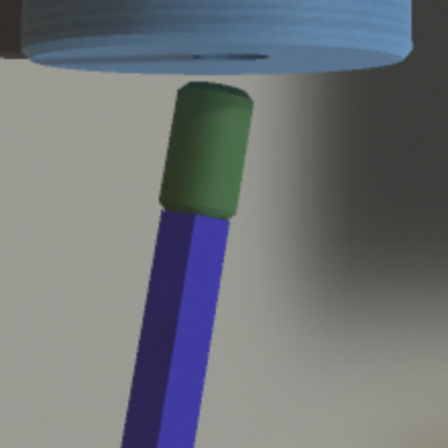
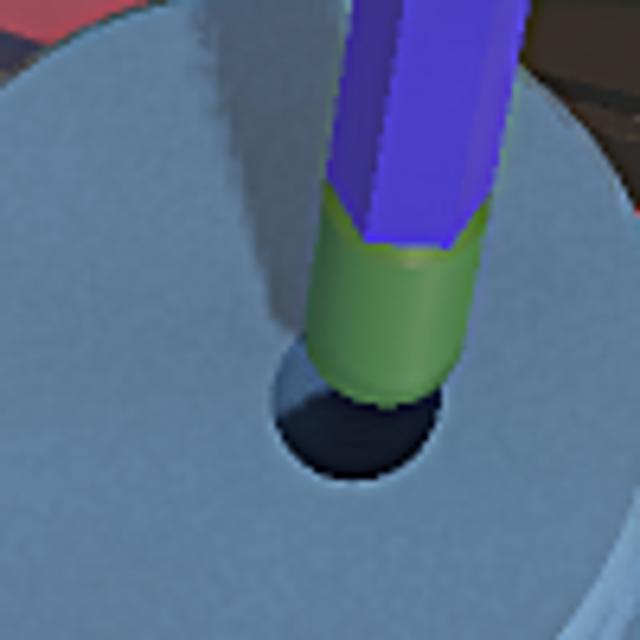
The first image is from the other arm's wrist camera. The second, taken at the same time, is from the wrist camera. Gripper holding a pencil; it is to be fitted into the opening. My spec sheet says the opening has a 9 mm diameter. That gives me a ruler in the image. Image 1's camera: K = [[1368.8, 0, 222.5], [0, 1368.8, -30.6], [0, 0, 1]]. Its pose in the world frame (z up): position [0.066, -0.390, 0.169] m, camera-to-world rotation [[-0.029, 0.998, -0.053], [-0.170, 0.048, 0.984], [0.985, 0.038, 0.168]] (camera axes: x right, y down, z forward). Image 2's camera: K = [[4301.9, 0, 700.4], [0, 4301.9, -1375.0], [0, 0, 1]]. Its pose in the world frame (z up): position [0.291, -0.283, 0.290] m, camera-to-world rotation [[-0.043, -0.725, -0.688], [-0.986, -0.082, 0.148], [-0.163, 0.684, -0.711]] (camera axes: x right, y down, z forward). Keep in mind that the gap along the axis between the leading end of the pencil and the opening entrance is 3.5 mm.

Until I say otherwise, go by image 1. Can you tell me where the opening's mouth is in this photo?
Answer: (230,57)
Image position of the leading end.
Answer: (217,87)
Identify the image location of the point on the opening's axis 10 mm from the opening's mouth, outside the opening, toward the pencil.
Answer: (230,147)
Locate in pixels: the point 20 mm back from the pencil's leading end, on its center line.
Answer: (186,271)
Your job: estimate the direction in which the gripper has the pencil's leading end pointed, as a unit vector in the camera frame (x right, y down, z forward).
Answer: [0.16, -0.96, 0.24]
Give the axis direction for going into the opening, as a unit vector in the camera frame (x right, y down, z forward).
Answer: [0.00, -0.99, 0.15]
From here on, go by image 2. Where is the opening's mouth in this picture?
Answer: (356,395)
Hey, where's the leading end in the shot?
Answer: (381,341)
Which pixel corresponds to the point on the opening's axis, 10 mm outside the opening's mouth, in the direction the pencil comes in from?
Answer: (356,315)
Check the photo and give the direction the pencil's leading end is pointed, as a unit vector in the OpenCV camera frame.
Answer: [-0.14, 0.80, 0.58]
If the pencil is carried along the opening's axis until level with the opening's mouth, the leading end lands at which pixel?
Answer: (381,368)
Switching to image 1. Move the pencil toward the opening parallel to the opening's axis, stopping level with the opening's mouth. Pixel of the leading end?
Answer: (217,56)
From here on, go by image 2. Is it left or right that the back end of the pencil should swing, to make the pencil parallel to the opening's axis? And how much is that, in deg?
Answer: 6° left
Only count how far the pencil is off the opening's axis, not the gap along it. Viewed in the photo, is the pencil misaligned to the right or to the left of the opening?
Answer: Right
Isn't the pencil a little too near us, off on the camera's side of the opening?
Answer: No
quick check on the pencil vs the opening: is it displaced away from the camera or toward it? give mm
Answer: away from the camera, 1.4 mm
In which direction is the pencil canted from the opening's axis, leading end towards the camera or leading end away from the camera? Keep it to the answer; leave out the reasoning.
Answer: towards
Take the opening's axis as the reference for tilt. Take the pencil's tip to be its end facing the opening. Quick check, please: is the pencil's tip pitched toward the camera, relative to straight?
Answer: Yes
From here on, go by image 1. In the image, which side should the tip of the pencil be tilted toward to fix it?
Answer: Left
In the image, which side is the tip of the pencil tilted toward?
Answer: Right
